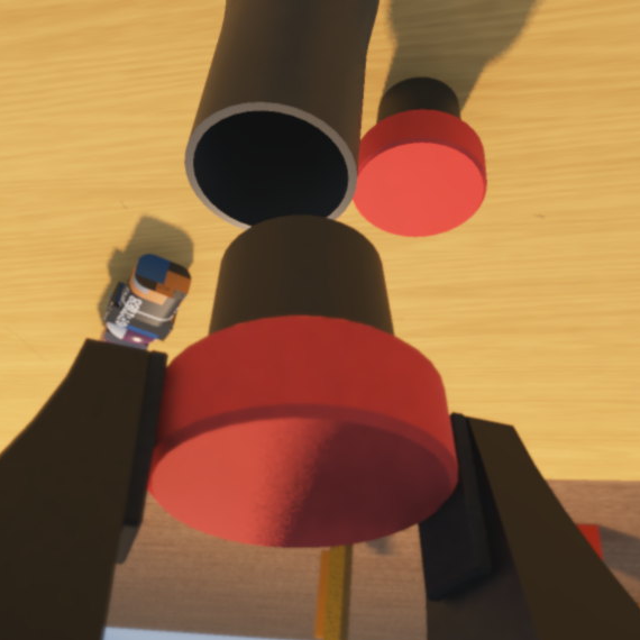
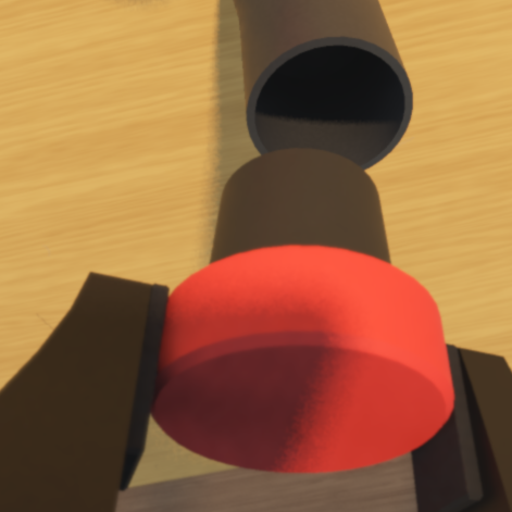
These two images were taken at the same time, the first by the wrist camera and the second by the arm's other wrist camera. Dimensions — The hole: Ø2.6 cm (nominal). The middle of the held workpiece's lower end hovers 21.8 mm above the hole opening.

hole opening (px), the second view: (330, 115)
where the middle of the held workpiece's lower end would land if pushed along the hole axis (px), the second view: (287, 123)
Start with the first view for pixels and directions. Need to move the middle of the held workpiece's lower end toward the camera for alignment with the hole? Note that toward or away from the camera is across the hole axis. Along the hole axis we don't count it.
no
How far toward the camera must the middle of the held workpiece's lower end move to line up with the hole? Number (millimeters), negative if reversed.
-2.1
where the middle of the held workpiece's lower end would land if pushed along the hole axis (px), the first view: (314, 174)
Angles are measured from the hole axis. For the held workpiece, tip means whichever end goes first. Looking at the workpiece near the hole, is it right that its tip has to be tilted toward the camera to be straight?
Yes
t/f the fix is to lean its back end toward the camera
false
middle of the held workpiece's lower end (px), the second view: (300, 208)
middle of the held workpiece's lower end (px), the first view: (301, 276)
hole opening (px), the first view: (270, 176)
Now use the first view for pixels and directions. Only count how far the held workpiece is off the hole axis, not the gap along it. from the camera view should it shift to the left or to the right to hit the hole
to the left
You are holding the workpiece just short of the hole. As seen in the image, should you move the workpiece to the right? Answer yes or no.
No
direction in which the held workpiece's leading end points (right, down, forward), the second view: [0.00, -0.79, 0.62]
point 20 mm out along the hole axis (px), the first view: (253, 268)
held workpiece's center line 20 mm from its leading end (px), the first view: (301, 391)
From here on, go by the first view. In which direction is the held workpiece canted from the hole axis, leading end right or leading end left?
left
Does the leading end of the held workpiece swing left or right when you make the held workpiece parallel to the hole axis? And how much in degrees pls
5° right
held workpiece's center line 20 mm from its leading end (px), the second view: (300, 320)
